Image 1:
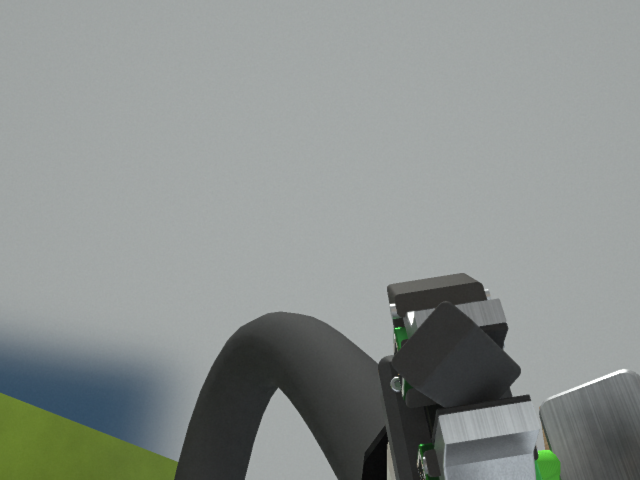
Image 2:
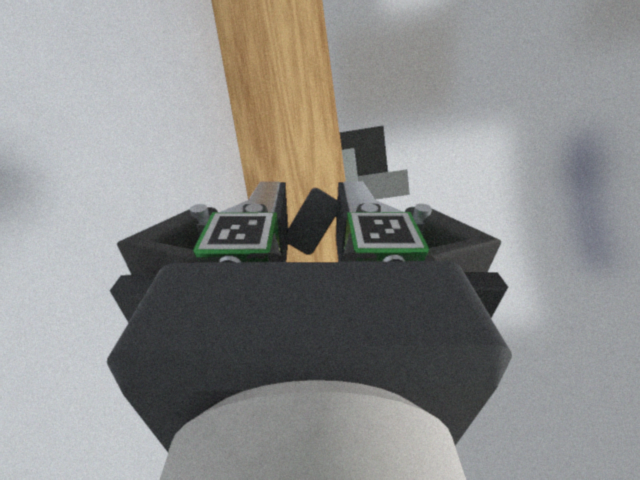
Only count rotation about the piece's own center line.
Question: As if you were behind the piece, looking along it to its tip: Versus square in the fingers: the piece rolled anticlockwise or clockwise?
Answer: Clockwise

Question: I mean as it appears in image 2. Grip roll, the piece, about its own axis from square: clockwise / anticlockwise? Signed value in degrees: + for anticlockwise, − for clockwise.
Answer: -32

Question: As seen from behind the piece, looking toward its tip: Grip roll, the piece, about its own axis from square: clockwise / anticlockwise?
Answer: Clockwise
